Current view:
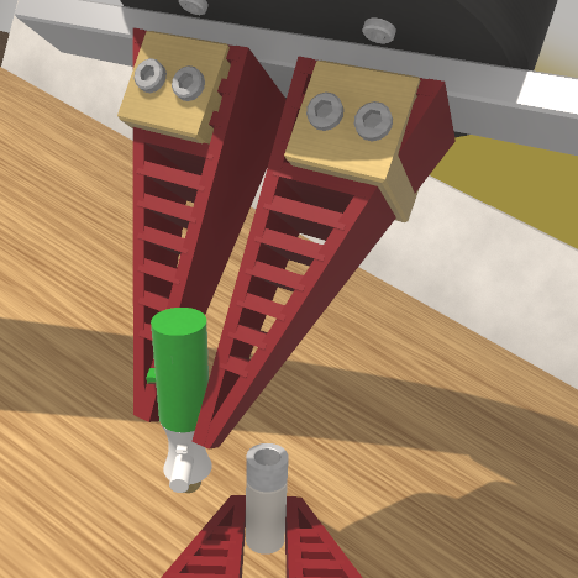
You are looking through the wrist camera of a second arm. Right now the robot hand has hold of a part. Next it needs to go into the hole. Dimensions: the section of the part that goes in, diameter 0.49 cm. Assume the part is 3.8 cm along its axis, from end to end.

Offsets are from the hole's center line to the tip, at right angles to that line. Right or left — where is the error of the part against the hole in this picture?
Left
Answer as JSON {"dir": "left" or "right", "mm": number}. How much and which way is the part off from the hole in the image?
{"dir": "left", "mm": 16.0}
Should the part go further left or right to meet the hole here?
right
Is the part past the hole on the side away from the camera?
No
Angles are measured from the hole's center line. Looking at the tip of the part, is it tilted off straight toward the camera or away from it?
Away
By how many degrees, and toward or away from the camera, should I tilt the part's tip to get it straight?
3.4 degrees, toward the camera.
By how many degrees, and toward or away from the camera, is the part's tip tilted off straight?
3.4 degrees, away from the camera.
